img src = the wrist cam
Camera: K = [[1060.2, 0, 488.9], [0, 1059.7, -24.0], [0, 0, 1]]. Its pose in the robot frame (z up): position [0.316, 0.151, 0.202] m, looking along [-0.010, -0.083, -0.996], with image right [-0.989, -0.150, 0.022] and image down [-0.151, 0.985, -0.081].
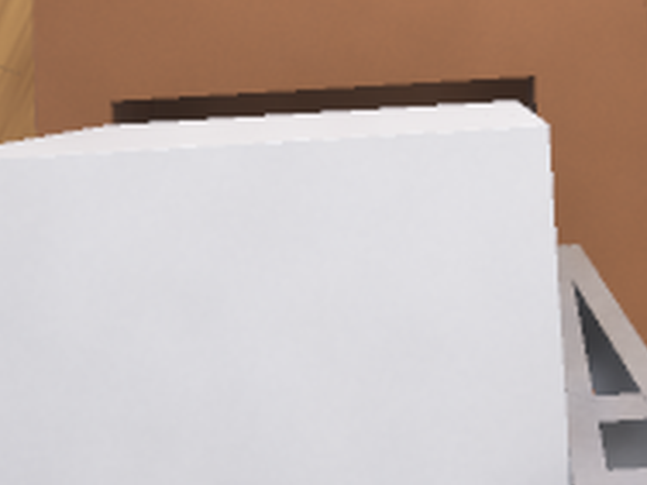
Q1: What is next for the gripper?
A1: It's lined up and straight, so slide it straight in.
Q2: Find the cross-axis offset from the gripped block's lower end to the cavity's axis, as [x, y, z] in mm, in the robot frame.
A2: [-0.2, 0.1, 0.0]
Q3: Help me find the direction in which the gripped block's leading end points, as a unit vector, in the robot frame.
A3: [0.00, 0.00, -1.00]
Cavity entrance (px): [330, 241]
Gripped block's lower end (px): [319, 253]
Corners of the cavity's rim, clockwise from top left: [110, 101], [534, 76], [553, 383], [120, 412]
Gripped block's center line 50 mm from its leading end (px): [249, 347]
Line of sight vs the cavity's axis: 11.7°
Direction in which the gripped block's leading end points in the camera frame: [-0.02, 0.08, 1.00]
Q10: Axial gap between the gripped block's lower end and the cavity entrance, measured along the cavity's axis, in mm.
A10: Unclear when looking along the axis: probably 0 to 18 mm. A look from the side would help.
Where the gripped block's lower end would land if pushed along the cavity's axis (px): [329, 240]
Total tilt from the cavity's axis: 0.1°
